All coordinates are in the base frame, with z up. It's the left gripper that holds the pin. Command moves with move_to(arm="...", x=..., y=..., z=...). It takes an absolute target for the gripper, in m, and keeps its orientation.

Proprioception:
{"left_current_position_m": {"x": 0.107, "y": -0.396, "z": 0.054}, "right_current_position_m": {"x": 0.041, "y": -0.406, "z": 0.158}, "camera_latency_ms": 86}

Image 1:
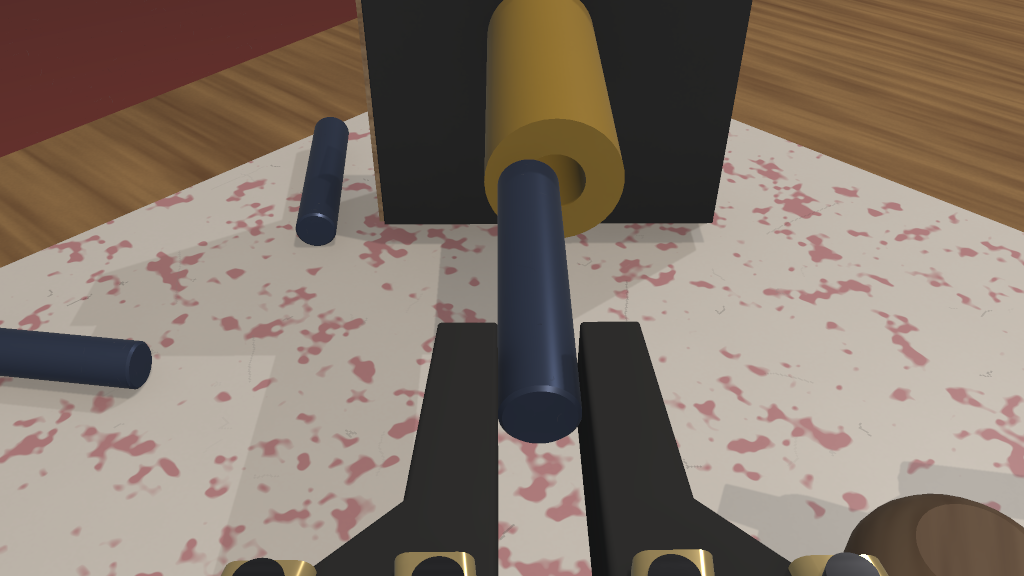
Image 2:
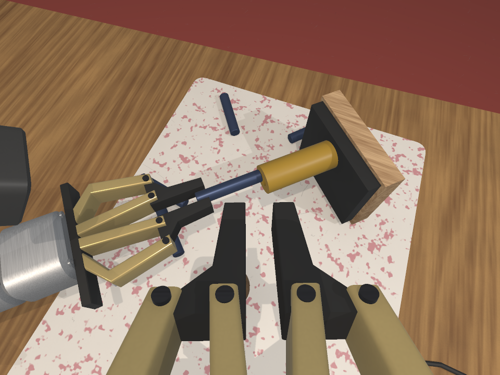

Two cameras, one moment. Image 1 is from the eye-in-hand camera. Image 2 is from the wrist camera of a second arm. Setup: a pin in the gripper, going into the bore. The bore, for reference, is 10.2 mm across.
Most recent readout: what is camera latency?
86 ms

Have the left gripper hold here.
move_to(arm="left", x=0.107, y=-0.396, z=0.054)
